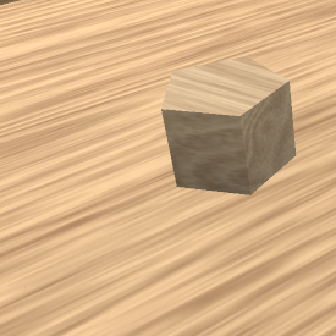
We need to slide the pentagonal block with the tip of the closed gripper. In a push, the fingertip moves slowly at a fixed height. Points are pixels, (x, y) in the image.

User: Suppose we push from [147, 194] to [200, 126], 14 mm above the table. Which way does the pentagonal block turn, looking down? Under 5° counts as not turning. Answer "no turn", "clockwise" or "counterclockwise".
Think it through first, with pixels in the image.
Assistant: In the image, it goes mostly up.
The center of mass is at [227, 124]. Projected to the push's height, it's at [229, 136].
The push's line passes left of the center of mass.
Pushing up, left of the center of mass, turns it clockwise.
Answer: clockwise
